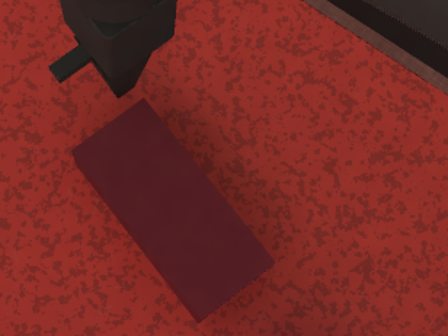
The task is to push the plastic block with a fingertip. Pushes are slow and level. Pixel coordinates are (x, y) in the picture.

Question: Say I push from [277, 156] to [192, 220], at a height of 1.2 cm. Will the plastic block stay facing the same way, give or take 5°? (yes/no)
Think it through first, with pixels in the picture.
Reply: In the picture, it goes mostly left.
The center of mass is at [171, 211].
The push's line passes below the center of mass.
Pushing left, below the center of mass, turns it clockwise.
Answer: no
